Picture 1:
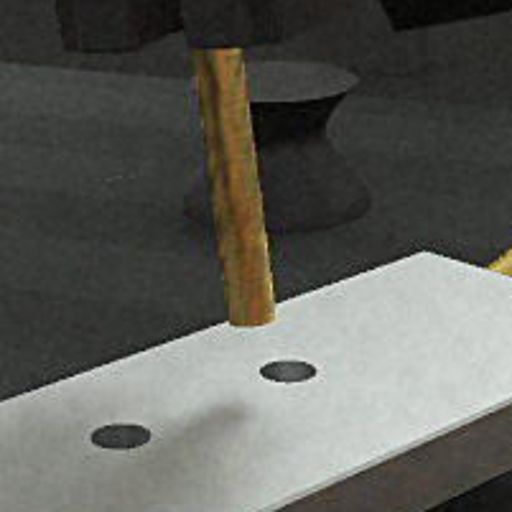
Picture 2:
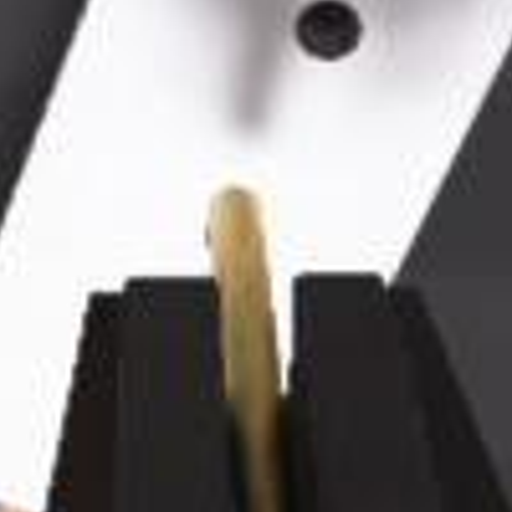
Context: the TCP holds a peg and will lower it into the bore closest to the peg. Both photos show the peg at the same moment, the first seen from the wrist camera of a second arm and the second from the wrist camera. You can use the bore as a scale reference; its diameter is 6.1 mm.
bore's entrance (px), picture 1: [288, 371]
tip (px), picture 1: [252, 319]
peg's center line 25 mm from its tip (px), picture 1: [220, 78]
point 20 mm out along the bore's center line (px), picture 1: [285, 189]
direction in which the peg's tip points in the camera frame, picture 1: [0.13, 0.97, 0.19]
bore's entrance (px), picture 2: [234, 237]
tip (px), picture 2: [234, 209]
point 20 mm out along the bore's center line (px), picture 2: [218, 352]
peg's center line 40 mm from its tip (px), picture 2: [260, 489]
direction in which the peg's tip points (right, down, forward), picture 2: [0.00, -0.38, 0.93]
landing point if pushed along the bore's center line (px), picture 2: [240, 167]
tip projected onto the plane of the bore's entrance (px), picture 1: [253, 396]
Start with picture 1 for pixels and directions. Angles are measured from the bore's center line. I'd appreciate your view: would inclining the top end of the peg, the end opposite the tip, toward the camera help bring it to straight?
Yes
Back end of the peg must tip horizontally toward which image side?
Right
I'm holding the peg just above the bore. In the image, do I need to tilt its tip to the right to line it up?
No
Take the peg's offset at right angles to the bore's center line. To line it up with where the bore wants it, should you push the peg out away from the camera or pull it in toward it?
Push out
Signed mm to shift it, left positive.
-3.6 mm
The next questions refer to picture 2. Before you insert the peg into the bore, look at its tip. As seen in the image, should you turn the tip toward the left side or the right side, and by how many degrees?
The right side, 6 degrees
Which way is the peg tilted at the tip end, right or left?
Left
